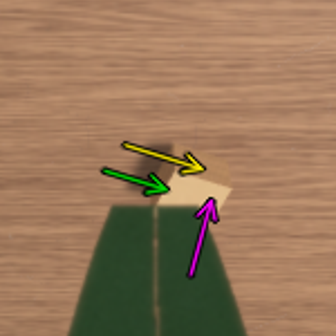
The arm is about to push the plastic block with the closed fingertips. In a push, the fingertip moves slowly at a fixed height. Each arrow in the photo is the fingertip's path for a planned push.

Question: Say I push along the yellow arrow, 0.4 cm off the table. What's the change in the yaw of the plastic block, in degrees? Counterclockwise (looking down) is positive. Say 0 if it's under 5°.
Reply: -51
